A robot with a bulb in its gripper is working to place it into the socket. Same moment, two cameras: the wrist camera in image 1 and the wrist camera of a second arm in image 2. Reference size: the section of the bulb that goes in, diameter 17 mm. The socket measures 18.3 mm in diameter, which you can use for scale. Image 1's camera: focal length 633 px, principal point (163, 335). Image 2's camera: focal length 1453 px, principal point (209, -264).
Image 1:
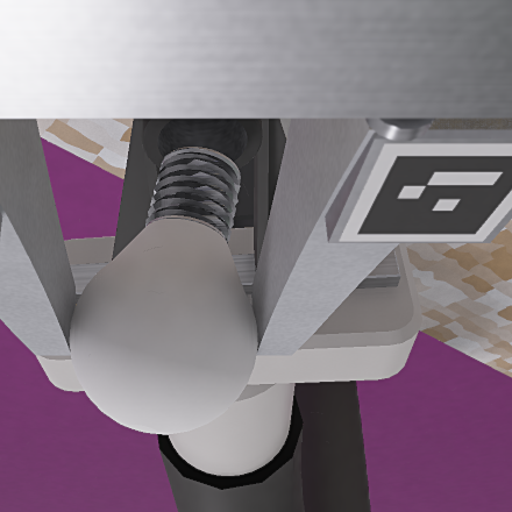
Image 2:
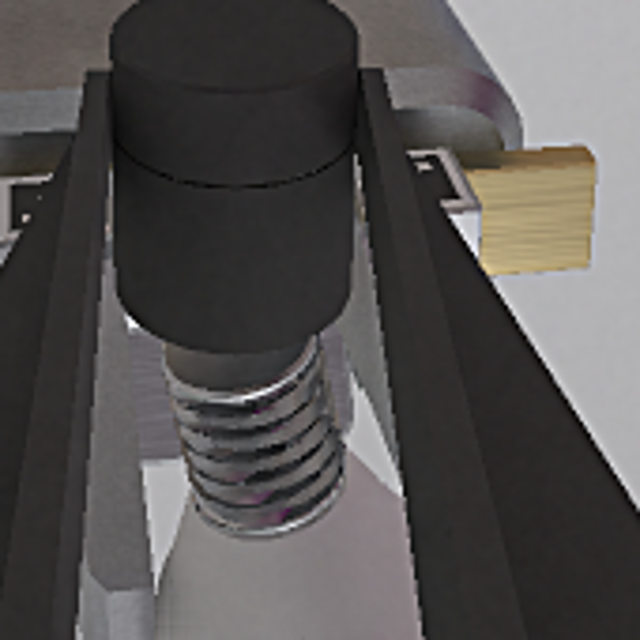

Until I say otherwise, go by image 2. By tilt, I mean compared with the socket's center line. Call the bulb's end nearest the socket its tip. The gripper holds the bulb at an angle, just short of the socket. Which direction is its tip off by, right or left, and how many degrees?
Left, 12 degrees
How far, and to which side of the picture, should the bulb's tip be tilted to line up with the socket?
12° to the right
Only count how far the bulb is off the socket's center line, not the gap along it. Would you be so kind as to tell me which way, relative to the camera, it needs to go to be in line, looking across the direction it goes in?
Away from the camera
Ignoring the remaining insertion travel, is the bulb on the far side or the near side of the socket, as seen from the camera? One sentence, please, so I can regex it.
It is on the near side.
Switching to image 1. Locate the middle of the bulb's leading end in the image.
(201, 171)
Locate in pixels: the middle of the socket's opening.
(202, 143)
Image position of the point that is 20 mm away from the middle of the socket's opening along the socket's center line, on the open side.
(204, 226)
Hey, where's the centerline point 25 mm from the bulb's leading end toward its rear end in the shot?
(177, 279)
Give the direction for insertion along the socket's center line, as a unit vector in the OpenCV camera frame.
[0.00, -0.92, 0.40]
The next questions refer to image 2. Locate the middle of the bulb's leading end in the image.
(237, 338)
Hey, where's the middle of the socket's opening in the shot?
(233, 279)
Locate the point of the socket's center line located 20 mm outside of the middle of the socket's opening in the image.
(232, 443)
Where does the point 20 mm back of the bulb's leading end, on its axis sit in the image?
(276, 499)
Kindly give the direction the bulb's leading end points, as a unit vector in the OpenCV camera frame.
[-0.21, -0.95, -0.24]
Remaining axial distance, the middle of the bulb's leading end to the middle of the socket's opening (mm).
5.5 mm
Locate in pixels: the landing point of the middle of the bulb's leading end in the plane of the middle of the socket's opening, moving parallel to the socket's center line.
(238, 291)
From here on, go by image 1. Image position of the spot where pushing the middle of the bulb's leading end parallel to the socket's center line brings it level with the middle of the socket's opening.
(200, 149)
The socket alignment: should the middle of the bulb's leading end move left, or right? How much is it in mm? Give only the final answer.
0.4 mm right
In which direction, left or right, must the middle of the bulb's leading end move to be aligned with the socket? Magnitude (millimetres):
0.4 mm right
